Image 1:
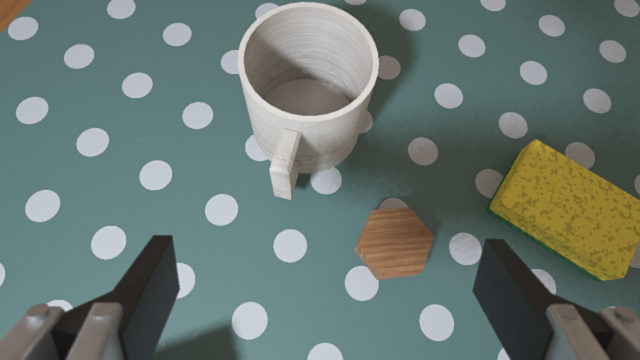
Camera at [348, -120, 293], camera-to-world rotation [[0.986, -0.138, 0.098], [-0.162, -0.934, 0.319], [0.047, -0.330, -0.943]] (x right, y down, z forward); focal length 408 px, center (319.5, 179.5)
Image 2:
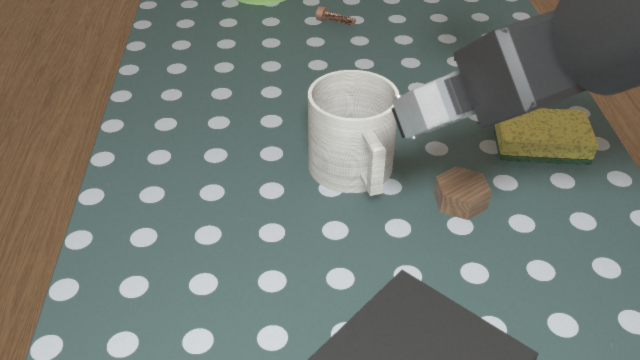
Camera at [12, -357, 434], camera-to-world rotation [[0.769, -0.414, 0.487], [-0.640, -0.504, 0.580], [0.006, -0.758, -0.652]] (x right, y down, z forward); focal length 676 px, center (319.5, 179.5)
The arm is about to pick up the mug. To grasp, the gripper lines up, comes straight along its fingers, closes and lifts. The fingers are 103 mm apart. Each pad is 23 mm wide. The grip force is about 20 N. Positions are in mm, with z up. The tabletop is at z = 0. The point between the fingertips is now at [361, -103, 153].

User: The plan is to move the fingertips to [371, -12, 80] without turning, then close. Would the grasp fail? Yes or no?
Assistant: Yes
